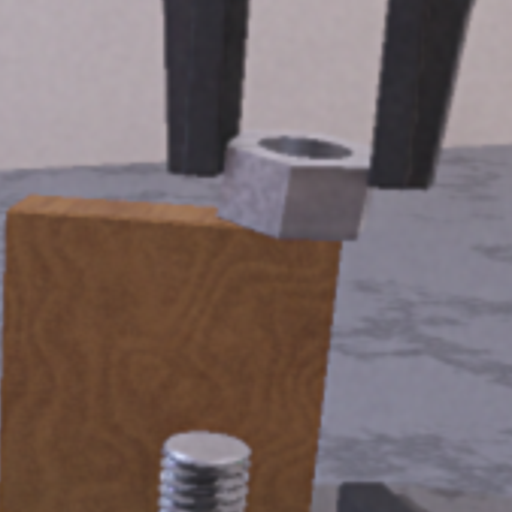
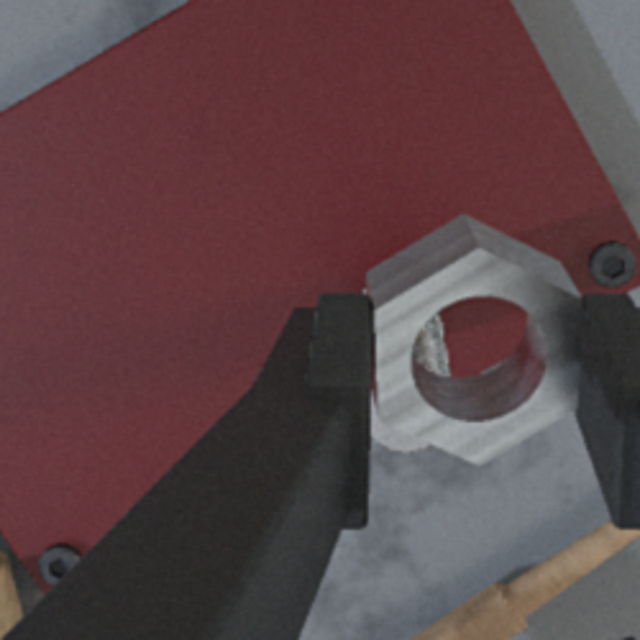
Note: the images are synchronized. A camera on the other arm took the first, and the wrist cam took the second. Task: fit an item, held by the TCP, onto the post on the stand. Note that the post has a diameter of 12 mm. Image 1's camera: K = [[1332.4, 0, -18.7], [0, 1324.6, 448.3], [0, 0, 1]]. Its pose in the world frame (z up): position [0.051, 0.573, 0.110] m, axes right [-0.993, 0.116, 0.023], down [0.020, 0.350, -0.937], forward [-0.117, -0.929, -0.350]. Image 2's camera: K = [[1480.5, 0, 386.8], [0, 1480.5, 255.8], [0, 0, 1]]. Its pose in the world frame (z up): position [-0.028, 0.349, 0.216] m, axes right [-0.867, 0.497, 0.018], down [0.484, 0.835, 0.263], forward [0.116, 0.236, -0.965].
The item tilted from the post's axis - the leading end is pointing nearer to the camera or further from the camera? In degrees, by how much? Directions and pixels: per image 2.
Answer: Nearer, 5 degrees
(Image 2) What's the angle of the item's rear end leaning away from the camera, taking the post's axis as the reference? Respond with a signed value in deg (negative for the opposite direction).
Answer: 5
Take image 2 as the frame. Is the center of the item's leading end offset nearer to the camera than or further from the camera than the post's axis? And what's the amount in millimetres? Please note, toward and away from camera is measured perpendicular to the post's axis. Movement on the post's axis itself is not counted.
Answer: Nearer, 19.6 mm
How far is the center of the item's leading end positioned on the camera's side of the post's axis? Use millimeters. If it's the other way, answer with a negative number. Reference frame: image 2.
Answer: 19.6
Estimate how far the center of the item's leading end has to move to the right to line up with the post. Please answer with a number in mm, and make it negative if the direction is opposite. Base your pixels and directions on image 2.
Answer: -7.5
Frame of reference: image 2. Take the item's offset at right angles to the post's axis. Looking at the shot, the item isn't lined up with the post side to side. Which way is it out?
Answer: Right
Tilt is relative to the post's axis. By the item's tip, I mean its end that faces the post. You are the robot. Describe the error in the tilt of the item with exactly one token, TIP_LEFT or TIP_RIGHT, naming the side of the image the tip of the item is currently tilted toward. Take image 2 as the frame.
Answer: TIP_LEFT
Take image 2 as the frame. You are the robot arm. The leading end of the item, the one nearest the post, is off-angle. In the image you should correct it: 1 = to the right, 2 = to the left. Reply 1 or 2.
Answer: 1
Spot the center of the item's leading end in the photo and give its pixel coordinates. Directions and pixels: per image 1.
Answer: (292, 219)
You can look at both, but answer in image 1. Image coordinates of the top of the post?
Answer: (207, 445)
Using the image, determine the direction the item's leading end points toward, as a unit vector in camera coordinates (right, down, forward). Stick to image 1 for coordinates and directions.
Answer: [-0.06, 0.89, 0.45]
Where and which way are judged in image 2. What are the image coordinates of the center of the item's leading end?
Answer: (463, 318)
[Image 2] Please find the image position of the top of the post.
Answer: (406, 409)
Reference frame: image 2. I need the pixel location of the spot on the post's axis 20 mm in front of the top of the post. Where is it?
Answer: (412, 476)
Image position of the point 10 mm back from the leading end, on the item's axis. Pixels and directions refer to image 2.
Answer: (478, 359)
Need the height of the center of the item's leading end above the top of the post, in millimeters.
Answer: 28.0 mm
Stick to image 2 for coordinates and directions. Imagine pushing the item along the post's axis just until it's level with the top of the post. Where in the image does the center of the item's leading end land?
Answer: (447, 246)
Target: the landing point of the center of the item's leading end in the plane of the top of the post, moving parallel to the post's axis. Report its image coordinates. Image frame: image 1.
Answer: (272, 408)
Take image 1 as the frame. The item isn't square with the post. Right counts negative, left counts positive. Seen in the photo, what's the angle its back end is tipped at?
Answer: -4°
